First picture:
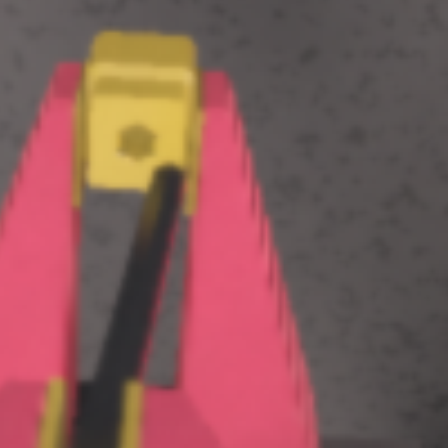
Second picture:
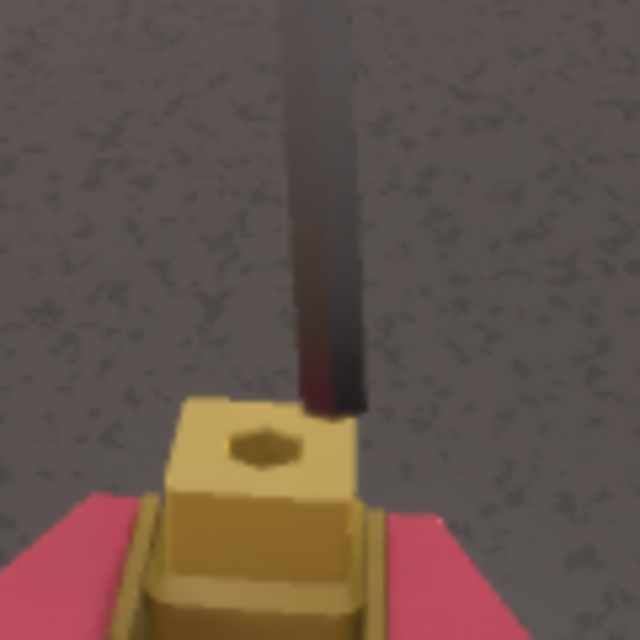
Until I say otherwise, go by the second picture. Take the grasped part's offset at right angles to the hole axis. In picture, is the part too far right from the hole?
Yes
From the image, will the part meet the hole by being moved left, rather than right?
Yes
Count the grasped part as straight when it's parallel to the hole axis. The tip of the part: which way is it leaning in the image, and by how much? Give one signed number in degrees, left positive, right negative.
-5°
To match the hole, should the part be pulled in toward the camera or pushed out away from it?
Pushed out
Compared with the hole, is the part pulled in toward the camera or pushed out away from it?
Pulled in
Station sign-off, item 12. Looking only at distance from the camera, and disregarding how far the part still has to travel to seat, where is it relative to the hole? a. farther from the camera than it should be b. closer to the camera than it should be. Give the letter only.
b
